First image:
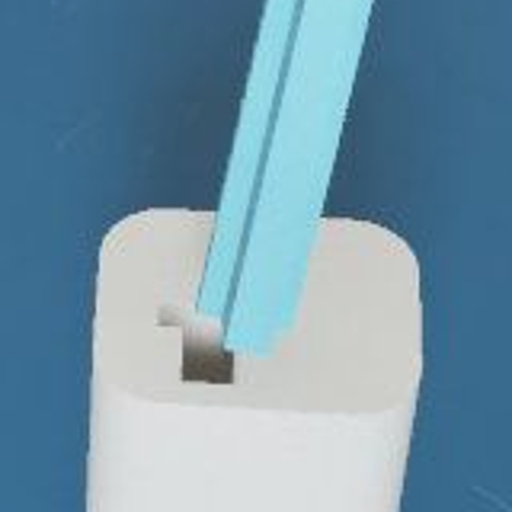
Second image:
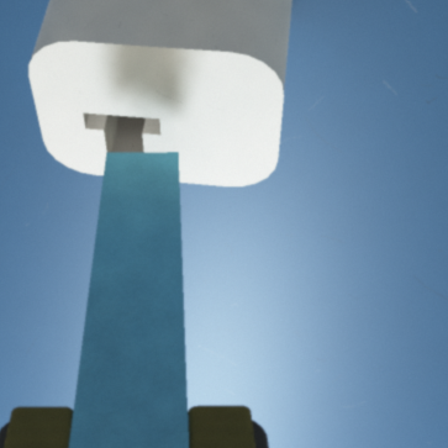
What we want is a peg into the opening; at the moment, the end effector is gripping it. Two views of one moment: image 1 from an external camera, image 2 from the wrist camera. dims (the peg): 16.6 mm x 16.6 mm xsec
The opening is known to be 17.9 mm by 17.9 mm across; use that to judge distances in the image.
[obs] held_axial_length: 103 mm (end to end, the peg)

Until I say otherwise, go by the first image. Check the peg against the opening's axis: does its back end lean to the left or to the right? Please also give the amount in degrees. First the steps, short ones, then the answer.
Tip at (245, 333)
50 mm back along its center line: (310, 58)
If it were straight, that would be at (265, 124)
The difference has a component of 40.0 px to the right
At about 6.3 px/mm, that's 40.0 / 6.3 = 6.3 mm
Its back end leans asin(6.3 / 50) = 7° that way, so its tip points to the left
Answer: right, 7°
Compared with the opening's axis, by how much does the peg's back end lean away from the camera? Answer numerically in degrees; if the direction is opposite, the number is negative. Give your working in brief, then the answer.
If it were straight, the peg would be seen about 41° from end-on
It's seen about 67° from end-on
Its back end leans 67 - 41 = 26° further from the camera, so its tip points nearer to the camera
Answer: +26
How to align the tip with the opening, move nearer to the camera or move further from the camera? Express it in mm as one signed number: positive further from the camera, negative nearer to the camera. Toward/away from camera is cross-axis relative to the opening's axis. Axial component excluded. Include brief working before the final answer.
The first image: tip at (245, 333), opening at (209, 343)
The second image: tip at (143, 184), opening at (124, 141)
Let g be the gap along the axis, d the offset away from the first image's camera, and s the offset to the right in the first image
s ≈ 5.9 mm
In the first image it looks 2.3 mm out along the axis: 0.65 g + 0.76 d - 0.01 s = 2.3
In the second image it looks 8.9 mm out along the axis: 0.78 g - 0.62 d - 0.11 s = 8.9
Solving: g = 8.8 mm, d = -4.4 mm
Answer: +4.4
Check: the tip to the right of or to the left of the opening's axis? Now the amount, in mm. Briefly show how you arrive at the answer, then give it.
Tip at (245, 333), opening at (209, 343)
Gap along the axis ≈ 8.7 mm
Pushed straight in, it lands at (241, 366)
Its miss has a component of 34.4 px to the right
Scale that way ≈ 5.86 px/mm
Offset = 34.4 / 5.86 = 5.9 mm
Answer: right, 5.9 mm
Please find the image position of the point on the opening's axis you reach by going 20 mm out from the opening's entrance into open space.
(215, 265)
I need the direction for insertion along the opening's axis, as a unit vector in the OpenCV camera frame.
[0.03, 0.69, 0.72]
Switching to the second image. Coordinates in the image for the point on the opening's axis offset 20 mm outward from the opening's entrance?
(109, 209)
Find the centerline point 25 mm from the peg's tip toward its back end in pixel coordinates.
(140, 238)
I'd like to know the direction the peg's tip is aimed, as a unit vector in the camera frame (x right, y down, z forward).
[0.01, -0.47, 0.88]
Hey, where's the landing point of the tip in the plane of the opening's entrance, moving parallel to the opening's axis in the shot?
(148, 155)
